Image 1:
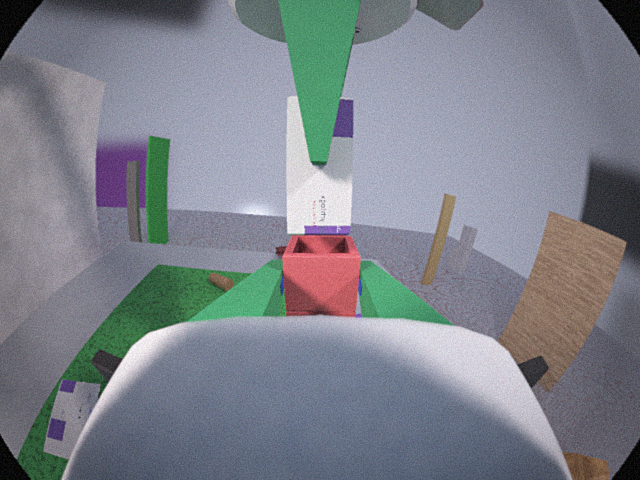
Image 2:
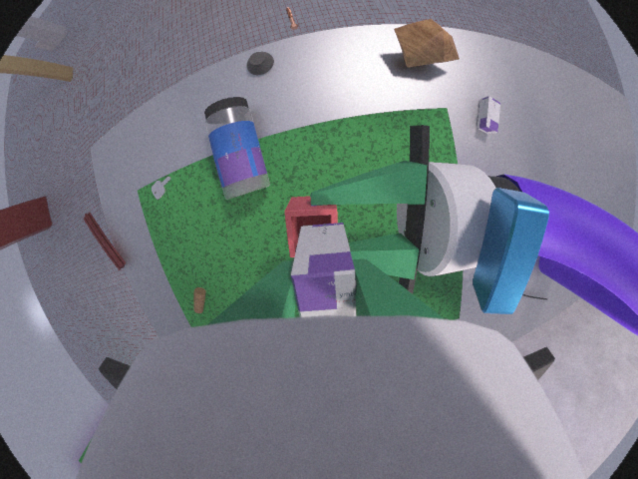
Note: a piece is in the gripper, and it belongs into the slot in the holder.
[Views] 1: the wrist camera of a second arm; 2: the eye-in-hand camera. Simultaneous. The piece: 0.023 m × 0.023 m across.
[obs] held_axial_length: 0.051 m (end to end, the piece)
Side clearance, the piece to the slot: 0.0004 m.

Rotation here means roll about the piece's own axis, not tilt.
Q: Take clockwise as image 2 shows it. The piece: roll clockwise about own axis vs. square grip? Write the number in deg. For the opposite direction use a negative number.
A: -4

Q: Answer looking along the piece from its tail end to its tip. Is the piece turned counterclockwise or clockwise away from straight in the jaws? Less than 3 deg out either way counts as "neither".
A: Counterclockwise
